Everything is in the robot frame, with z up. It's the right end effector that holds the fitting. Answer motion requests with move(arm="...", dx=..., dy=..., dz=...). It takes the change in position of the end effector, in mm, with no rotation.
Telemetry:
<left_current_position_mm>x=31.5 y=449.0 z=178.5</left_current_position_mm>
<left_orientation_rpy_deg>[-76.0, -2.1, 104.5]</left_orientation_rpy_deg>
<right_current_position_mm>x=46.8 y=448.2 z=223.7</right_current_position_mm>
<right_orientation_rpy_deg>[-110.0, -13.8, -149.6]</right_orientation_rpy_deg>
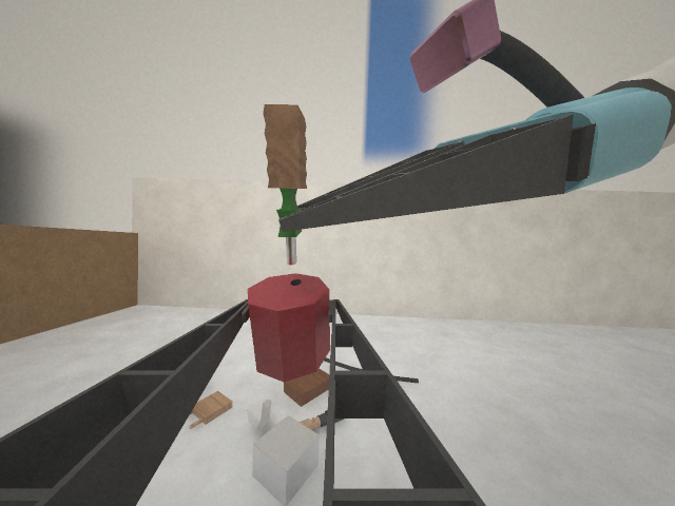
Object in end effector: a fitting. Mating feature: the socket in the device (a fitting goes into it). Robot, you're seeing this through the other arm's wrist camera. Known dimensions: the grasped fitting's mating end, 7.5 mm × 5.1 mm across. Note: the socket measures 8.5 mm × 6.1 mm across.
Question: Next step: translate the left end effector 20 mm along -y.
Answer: move(arm="left", dx=0.0, dy=-20.0, dz=0.0)
